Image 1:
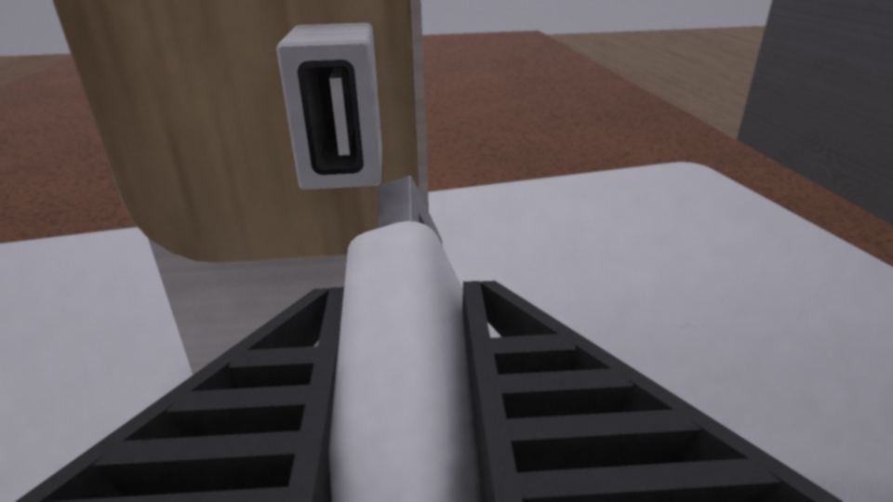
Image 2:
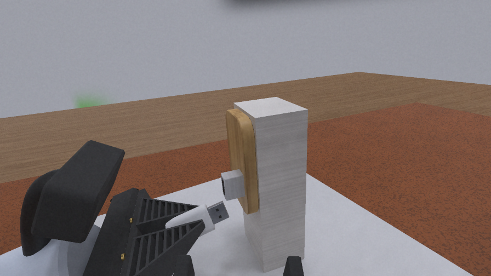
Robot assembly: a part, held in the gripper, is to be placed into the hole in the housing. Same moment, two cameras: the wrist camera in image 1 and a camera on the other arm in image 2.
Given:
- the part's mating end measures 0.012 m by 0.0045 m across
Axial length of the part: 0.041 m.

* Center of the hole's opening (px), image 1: (332, 120)
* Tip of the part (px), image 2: (226, 208)
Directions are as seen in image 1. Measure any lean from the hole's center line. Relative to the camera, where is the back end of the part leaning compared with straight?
Away from the camera
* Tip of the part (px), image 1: (411, 213)
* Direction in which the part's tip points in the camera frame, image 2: [0.91, -0.39, 0.14]
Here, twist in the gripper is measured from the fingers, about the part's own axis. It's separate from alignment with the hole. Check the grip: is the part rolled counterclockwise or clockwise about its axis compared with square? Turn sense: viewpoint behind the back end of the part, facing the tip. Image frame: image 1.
Counterclockwise
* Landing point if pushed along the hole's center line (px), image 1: (411, 208)
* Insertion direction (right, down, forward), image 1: [-0.10, -0.50, 0.86]
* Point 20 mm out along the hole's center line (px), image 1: (314, 184)
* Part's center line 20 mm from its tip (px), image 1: (414, 334)
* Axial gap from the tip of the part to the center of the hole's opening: 1.6 mm
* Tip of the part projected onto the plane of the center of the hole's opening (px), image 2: (228, 208)
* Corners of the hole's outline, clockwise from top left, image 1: (302, 67), (347, 65), (358, 167), (317, 169)
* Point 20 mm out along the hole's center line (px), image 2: (196, 193)
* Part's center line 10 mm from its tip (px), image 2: (213, 214)
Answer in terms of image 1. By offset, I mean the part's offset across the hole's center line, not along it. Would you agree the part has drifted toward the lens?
No
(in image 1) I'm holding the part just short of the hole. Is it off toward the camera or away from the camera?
It's off away from the camera.
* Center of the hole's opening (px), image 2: (223, 187)
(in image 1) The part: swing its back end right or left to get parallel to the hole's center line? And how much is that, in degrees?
0°
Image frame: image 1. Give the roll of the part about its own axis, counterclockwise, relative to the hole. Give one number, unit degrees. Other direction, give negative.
+19
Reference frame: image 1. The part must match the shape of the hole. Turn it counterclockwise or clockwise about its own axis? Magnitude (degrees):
19° clockwise
